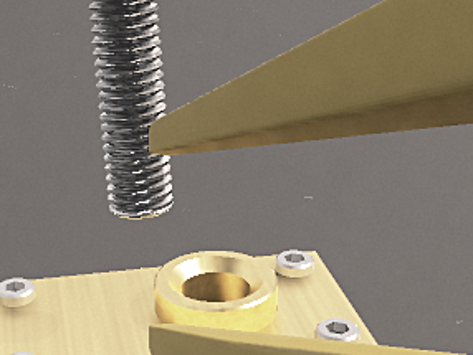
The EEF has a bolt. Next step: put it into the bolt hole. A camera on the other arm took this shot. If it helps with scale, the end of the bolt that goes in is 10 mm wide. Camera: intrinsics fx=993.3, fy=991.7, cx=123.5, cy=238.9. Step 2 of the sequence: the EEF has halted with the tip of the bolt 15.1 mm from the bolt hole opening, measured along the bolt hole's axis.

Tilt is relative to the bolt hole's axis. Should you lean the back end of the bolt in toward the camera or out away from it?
toward

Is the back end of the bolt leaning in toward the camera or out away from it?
away

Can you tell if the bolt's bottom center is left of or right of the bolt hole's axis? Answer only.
Left

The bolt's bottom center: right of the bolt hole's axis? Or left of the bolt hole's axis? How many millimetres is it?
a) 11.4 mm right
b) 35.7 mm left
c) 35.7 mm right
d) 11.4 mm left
d

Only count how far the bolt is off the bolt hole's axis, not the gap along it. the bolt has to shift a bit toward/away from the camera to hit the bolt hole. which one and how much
away, 4.6 mm

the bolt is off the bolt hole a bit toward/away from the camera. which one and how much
toward, 4.6 mm

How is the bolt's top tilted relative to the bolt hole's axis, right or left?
Left

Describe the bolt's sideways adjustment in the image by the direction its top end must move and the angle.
Right, 2.8°

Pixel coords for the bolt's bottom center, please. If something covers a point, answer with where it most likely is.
(141, 207)

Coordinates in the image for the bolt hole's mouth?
(215, 278)

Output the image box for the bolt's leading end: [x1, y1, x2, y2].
[110, 196, 172, 219]

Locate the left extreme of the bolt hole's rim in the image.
(180, 278)

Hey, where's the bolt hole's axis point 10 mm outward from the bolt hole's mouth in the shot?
(215, 222)

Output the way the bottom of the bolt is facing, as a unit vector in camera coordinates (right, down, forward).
[0.09, 0.92, 0.38]

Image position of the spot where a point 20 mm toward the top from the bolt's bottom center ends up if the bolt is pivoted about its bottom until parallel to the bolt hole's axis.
(136, 81)

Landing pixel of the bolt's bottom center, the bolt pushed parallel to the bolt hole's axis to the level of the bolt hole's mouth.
(144, 293)

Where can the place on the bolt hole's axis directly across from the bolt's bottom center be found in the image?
(215, 193)
